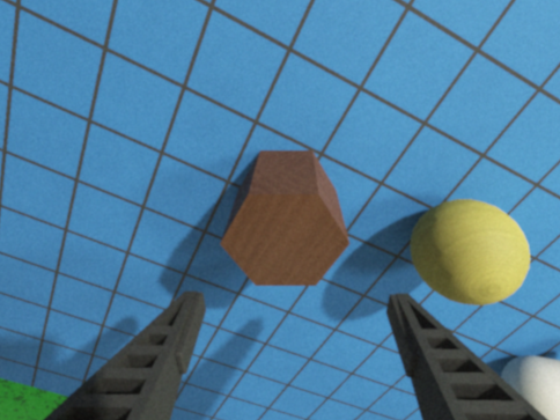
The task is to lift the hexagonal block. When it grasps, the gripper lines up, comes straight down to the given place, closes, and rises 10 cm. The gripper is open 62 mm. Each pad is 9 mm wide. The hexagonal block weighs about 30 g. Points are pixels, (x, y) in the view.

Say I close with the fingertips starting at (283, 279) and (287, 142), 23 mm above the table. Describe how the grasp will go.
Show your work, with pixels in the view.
Way in: clear.
The fingers overlap it by 16 mm from their tips.
Width at the pads: 38 mm
Once gripped, the pads press on it head-on.
Weight: about 30 g
Center of mass: (285, 213), 1 mm horizontally from the middle of where it's gripped
The pads can hold that.
Answer: It's held firmly, and lifts cleanly.
